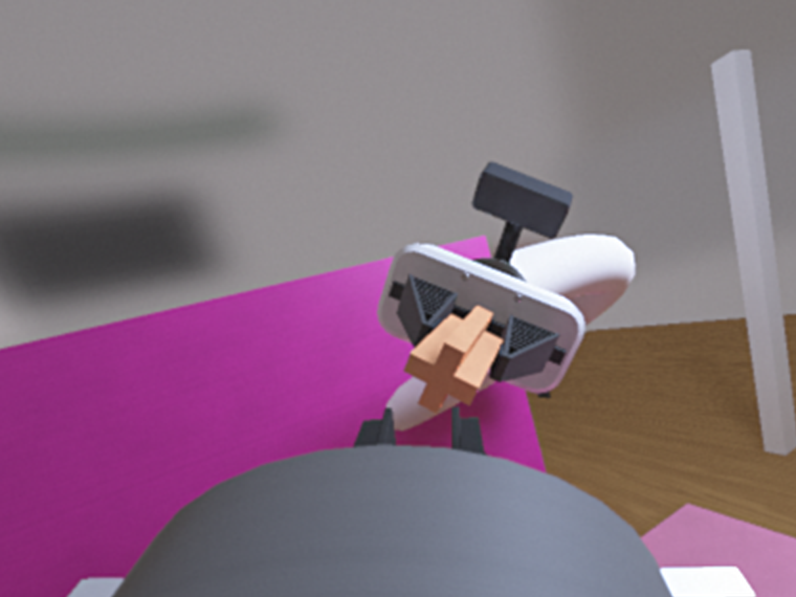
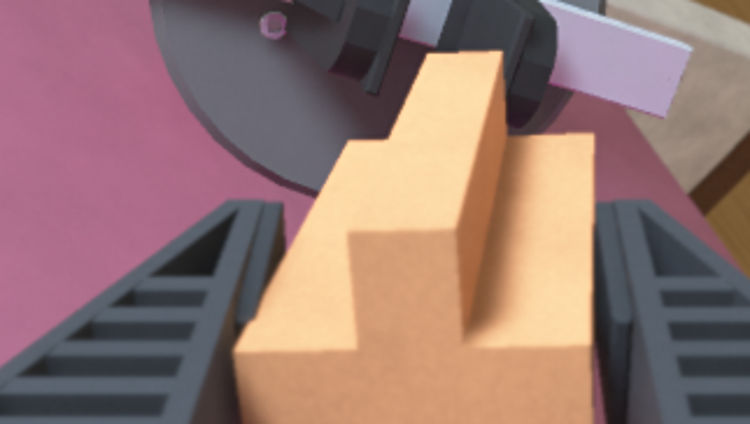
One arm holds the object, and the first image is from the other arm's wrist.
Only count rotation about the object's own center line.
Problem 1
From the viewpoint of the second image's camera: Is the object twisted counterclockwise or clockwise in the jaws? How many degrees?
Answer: 3° counterclockwise
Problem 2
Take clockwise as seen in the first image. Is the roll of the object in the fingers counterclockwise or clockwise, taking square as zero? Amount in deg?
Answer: 3° clockwise
